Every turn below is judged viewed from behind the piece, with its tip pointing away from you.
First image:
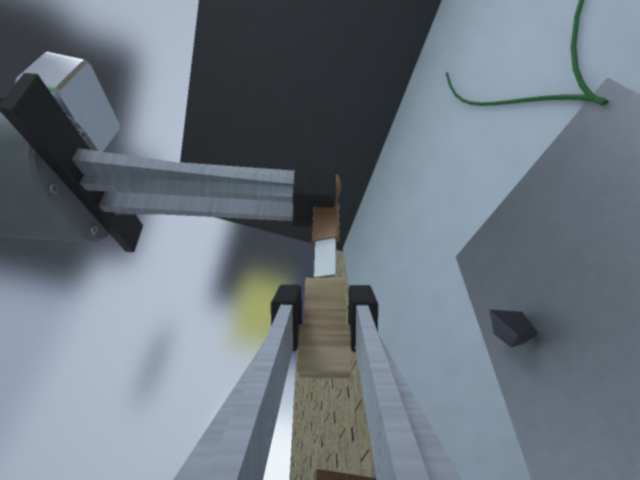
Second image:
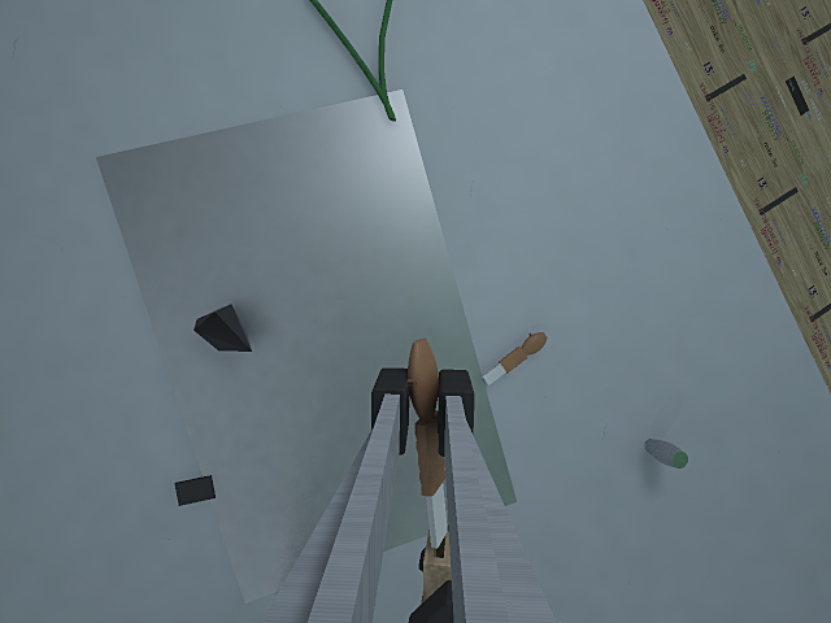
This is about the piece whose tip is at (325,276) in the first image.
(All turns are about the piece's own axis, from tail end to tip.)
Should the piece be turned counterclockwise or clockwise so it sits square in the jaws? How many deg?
counterclockwise, 23°
